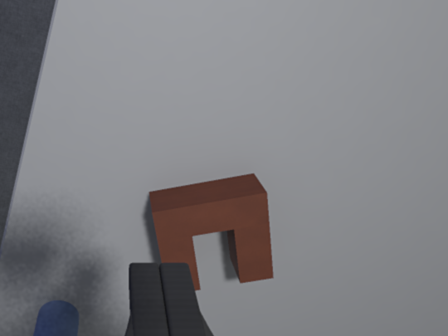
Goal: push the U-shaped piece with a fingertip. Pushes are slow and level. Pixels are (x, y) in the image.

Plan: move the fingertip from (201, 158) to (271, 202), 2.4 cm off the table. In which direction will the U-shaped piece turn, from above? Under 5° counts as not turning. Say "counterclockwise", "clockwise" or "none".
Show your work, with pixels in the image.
In the image, it goes mostly right.
The center of mass is at (210, 230). Projected to the push's height, it's at (212, 236).
The push's line passes above the center of mass.
Pushing right, above the center of mass, turns it clockwise.
Answer: clockwise
